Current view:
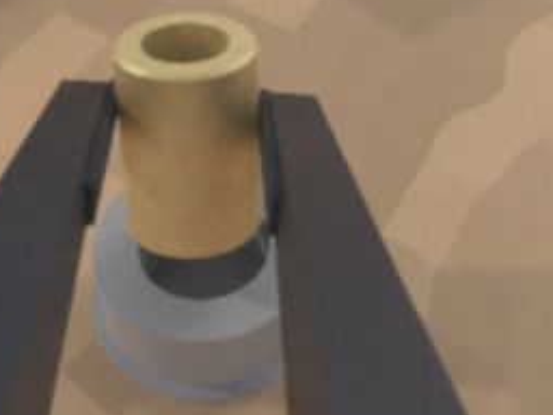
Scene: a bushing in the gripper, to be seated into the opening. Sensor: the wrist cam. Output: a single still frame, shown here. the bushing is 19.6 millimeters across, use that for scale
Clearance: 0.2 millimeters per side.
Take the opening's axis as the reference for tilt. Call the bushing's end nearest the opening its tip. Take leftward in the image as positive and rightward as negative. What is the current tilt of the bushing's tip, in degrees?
4°

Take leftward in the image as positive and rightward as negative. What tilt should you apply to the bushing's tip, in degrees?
-4°

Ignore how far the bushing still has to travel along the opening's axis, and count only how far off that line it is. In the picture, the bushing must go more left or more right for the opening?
More right

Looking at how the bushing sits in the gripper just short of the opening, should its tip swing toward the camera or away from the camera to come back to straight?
Its tip should swing 18° away from the camera.
